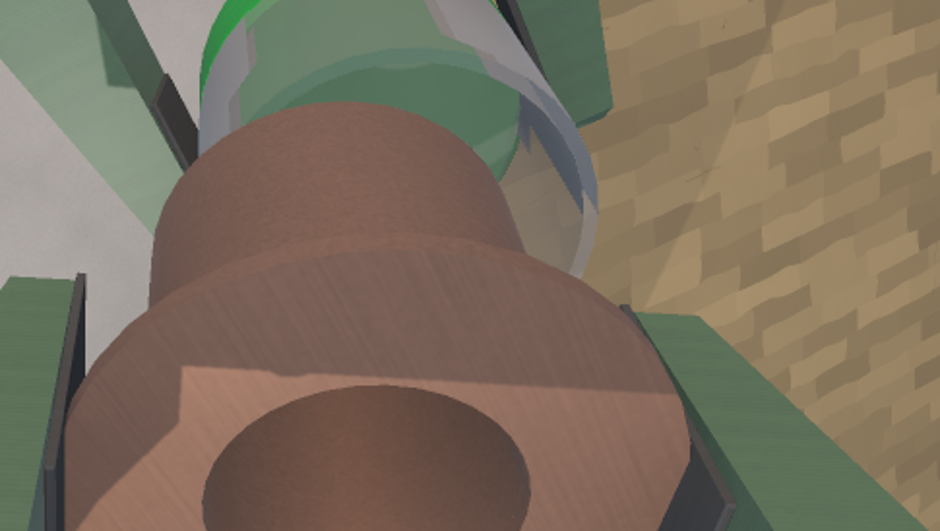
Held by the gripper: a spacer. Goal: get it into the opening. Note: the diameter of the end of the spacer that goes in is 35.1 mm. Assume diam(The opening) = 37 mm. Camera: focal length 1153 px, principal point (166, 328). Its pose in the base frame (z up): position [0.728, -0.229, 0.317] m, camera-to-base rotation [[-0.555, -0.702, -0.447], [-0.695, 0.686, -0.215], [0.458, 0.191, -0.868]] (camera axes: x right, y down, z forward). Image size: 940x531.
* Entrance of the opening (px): (395, 238)
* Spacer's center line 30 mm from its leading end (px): (360, 484)
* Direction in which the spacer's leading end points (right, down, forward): [0.03, -0.62, 0.79]
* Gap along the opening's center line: 4.3 mm
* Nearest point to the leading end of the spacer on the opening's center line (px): (401, 259)
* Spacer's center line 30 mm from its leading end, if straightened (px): (366, 461)

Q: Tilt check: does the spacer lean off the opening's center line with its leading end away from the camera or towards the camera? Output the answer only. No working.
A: Towards

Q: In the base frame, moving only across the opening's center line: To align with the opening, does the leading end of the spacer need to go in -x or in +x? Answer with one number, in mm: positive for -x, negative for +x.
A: 3.4

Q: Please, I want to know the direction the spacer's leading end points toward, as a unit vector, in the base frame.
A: [0.06, -0.61, -0.79]

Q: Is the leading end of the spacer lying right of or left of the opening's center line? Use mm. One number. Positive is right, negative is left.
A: -6.8

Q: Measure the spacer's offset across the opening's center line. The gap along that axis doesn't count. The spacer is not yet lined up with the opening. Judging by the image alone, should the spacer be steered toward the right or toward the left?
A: Toward the right

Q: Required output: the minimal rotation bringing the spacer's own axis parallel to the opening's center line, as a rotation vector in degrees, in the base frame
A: [3, 3, -2]

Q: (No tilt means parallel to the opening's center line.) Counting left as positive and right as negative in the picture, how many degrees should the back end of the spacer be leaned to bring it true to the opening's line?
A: -2°

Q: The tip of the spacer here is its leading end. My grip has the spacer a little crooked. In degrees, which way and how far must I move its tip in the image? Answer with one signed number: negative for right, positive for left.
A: 2°

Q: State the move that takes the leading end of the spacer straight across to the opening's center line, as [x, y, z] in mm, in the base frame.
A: [-3.4, -5.0, 3.5]
